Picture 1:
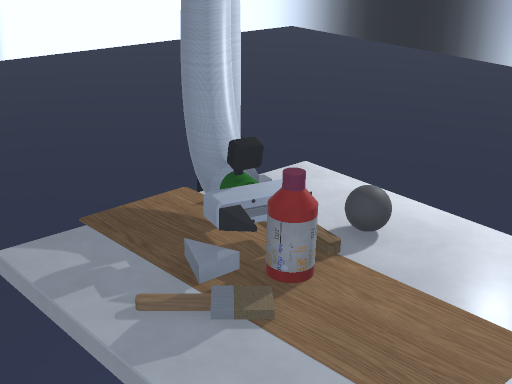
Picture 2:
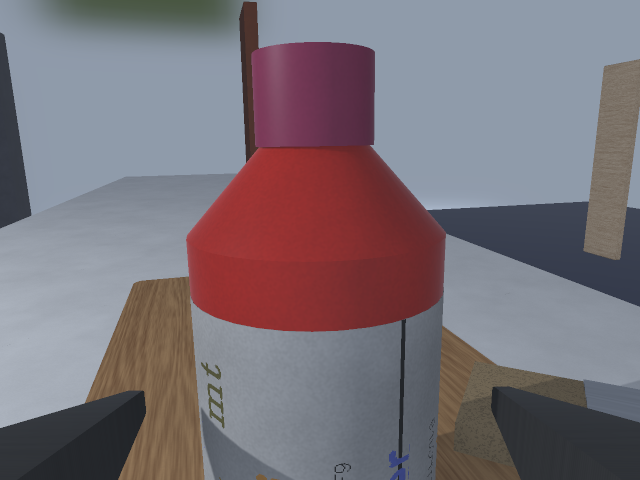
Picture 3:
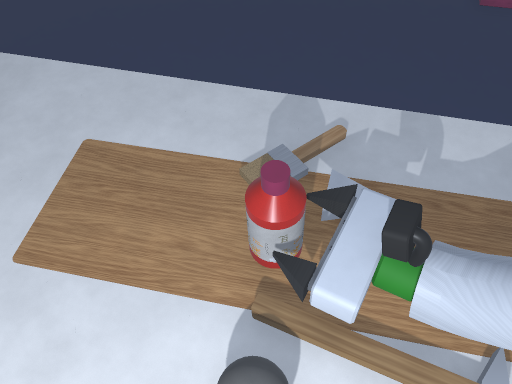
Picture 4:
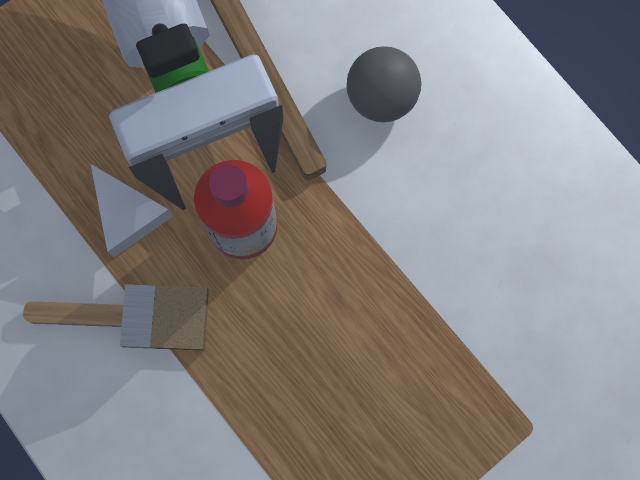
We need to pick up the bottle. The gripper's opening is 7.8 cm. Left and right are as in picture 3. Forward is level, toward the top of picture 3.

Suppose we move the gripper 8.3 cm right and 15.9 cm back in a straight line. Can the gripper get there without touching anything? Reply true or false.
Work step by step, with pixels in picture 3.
Path of the gripper's tip: (290, 223) to (397, 378)
Height above the table: 5.9 cm to 5.9 cm
Nothing is in the way.
Answer: true
